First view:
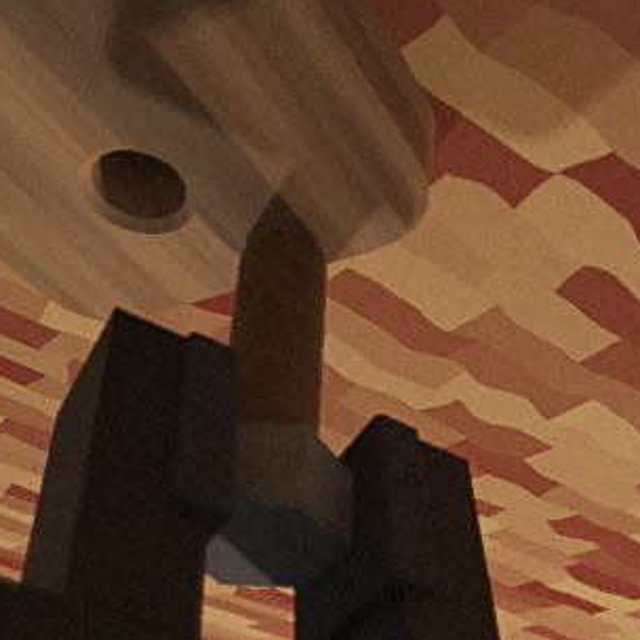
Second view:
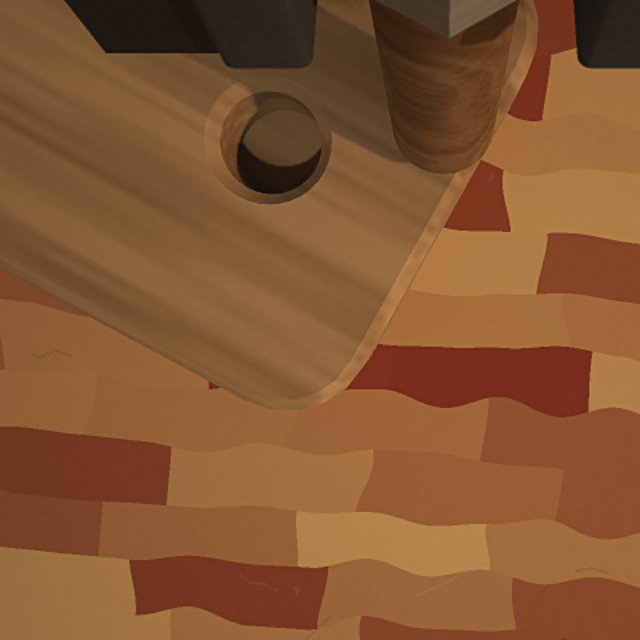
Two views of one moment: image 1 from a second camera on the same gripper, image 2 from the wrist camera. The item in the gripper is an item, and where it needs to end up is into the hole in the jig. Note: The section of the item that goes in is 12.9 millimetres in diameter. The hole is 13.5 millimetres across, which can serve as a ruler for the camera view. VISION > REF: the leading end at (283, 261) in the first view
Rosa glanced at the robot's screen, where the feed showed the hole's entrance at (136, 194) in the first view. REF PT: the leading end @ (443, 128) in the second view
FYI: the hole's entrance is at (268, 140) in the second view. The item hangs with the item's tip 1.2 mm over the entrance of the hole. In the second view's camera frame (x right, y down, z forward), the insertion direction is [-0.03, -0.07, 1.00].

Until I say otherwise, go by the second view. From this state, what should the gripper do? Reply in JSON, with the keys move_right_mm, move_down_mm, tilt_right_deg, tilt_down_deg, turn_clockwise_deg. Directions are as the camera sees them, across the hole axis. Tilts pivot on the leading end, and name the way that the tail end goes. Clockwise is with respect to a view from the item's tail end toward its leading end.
{"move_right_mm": -22.9, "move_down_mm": 1.4, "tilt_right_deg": 1, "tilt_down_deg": 11, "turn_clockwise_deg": 0}
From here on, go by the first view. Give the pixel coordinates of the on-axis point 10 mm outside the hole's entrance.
(122, 251)
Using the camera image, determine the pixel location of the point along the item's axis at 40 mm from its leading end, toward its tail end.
(263, 485)
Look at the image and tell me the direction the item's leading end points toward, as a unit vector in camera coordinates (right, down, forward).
[0.06, -0.82, 0.56]
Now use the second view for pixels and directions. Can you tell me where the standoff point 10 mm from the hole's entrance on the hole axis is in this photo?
(245, 120)
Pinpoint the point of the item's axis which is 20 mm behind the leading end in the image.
(443, 39)
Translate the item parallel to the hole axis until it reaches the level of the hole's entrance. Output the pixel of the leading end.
(443, 130)
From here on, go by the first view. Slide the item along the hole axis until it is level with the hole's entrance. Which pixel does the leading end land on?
(284, 255)
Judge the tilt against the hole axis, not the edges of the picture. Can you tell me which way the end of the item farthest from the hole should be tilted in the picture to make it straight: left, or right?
Left
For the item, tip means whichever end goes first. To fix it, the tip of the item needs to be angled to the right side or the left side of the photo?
It needs to be angled to the right side.
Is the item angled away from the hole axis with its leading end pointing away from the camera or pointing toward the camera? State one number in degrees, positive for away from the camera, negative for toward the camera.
11
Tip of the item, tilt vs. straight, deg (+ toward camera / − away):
-11°
